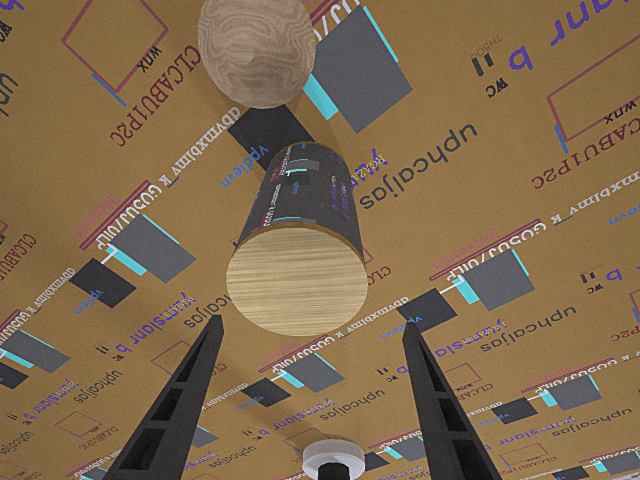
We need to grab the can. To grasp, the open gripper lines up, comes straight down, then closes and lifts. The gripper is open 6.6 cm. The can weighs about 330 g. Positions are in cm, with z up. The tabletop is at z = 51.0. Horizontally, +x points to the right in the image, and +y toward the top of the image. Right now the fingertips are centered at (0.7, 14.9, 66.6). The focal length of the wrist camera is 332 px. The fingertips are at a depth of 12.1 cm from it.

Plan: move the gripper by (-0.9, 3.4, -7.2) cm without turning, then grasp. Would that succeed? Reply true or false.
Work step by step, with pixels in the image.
Open fingertips: (232, 163) and (366, 169)
Their height above the table: 8.4 cm
Way in: clear.
Between the pads: nothing. They close 0.7 cm to the side of it.
Answer: false

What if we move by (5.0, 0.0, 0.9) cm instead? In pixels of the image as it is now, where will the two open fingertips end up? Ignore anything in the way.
(362, 347) and (556, 354)

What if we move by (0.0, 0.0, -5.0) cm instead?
(249, 246) and (383, 251)
